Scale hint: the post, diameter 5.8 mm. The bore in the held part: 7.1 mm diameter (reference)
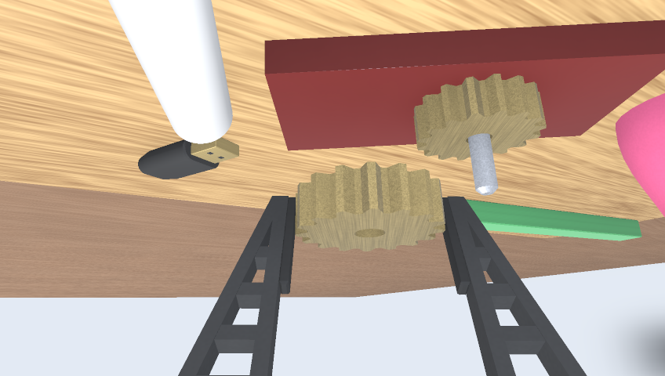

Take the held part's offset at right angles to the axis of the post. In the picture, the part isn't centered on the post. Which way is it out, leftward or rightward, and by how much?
Leftward, 28.9 mm

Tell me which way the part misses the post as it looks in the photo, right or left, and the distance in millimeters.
Left, 28.9 millimeters

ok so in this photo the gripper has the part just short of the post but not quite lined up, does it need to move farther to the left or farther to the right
farther to the right

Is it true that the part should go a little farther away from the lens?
Yes

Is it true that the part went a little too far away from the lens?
No

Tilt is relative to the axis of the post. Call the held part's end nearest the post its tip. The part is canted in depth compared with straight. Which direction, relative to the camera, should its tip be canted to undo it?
Toward the camera

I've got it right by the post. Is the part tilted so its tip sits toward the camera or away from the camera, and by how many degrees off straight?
Tip away from the camera, 5°
